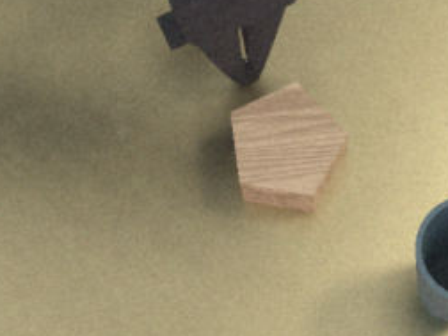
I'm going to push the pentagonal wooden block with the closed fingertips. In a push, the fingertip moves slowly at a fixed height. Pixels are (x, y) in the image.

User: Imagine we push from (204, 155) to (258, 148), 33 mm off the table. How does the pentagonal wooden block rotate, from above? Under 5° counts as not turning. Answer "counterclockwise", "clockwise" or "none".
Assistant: none
